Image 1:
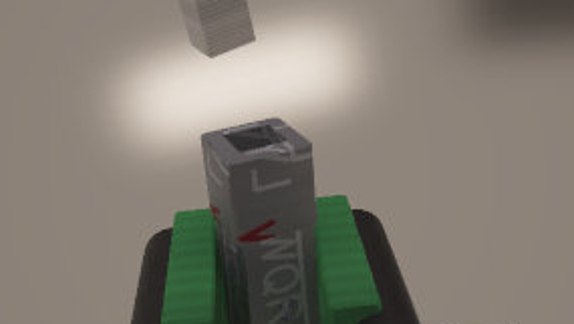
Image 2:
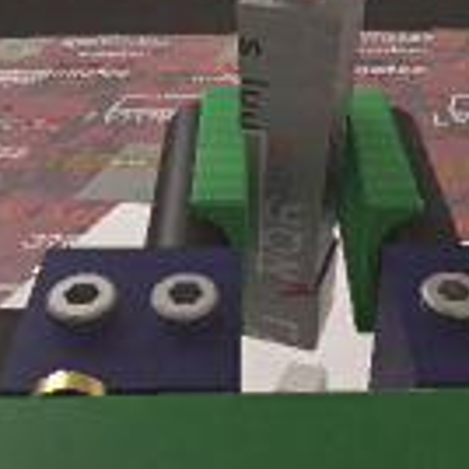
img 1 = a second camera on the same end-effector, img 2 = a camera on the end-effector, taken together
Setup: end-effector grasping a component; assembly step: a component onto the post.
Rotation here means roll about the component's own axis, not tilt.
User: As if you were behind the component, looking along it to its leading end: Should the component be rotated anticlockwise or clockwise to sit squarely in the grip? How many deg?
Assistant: Anticlockwise, 19 degrees
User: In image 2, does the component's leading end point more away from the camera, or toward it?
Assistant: Away
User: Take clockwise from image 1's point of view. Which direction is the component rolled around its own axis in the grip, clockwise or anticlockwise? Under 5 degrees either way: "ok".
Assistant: Anticlockwise
